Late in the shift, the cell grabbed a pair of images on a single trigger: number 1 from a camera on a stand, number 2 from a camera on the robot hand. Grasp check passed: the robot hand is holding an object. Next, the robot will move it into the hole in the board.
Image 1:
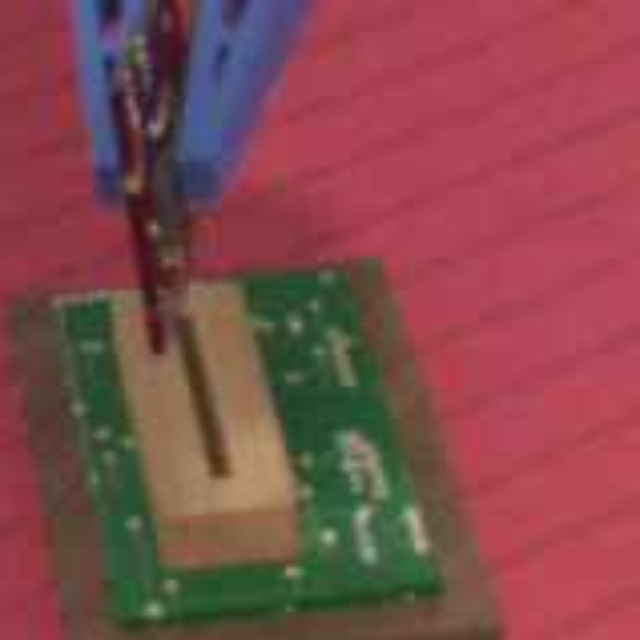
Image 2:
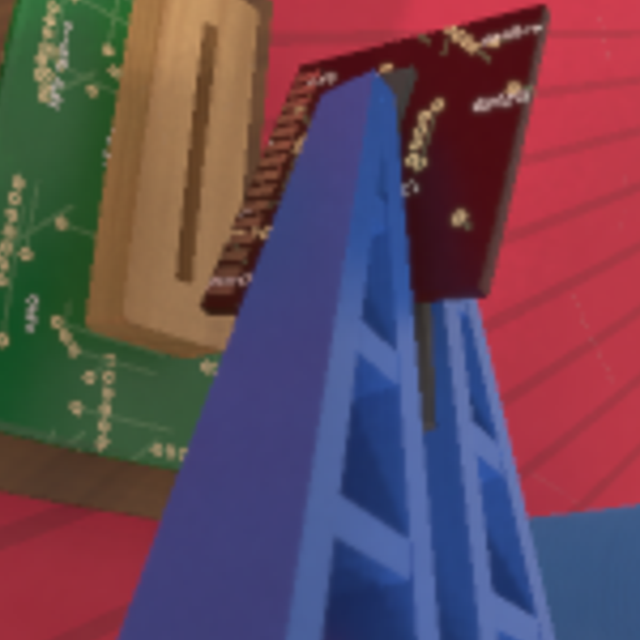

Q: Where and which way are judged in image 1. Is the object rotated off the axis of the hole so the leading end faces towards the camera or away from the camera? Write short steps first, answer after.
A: If it were straight, the object would be seen about 58° from end-on
It's seen about 64° from end-on
Its rear end leans 64 - 58 = 6° away from the camera, so its leading end points towards the camera
Final answer: towards
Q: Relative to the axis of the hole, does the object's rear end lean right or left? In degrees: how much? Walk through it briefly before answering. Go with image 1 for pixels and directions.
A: Leading end at x=182, y=288
30 mm back along its center line: x=141, y=37
If it were straight, that would be at x=172, y=47
The difference has a component of 30.0 px left
At about 9.34 px/mm, that's 30.0 / 9.34 = 3.2 mm
Its rear end leans asin(3.2 / 30) = 6° that way, so its leading end points right
Final answer: left, 6 deg
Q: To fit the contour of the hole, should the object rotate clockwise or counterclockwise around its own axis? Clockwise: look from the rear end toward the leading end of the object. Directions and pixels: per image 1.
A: counterclockwise
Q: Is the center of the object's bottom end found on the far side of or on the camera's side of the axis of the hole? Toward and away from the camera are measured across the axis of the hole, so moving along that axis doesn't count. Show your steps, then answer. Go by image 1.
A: Image 1: leading end at x=182, y=288, hole at x=201, y=394
Image 2: leading end at x=256, y=181, hole at x=197, y=145
Let g be the gap along the axis, d the offset away from image 1's camera, and s the offset to the right in image 1
s ≈ -1.6 mm
In image 1 it looks 11.9 mm out along the axis: 0.83 g + 0.55 d = 11.9
In image 2 it looks 4.1 mm out along the axis: 0.7 g - 0.51 d - 0.5 s = 4.1
Solving: g = 9.8 mm, d = 6.9 mm
Final answer: far side
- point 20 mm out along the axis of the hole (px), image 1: x=195, y=240
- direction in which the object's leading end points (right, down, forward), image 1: [0.16, 0.80, 0.57]
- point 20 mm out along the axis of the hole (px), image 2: x=323, y=90
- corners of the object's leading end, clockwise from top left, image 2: x=299, y=65, x=306, y=74, x=207, y=316, x=197, y=307
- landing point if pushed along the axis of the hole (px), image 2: x=197, y=203
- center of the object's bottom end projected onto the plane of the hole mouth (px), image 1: x=186, y=361
